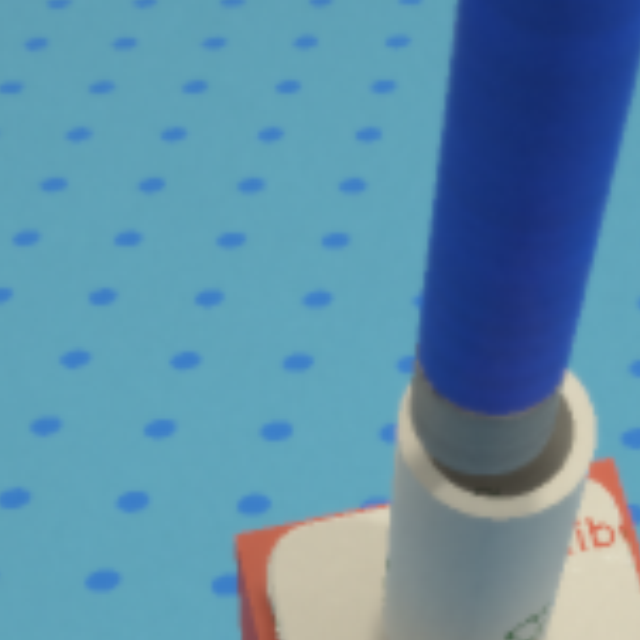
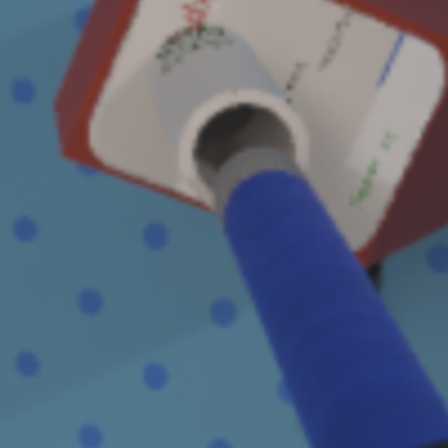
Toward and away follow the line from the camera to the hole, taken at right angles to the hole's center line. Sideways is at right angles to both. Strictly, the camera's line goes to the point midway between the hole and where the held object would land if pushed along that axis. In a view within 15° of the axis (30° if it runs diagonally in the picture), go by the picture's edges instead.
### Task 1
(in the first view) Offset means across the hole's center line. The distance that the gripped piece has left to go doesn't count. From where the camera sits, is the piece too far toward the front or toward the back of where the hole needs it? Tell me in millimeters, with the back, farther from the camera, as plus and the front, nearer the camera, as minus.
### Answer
-3 mm

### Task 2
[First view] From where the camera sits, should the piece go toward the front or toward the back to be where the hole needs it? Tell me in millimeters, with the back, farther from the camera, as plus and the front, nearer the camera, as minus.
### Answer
+3 mm

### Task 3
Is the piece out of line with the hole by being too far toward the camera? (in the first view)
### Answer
Yes

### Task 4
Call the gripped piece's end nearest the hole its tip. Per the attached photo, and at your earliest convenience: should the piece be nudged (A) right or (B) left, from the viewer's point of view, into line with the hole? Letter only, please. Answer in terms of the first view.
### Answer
A

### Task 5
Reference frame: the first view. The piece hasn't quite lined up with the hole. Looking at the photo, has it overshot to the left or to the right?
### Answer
It has overshot to the left.

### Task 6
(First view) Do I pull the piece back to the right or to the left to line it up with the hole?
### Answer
right
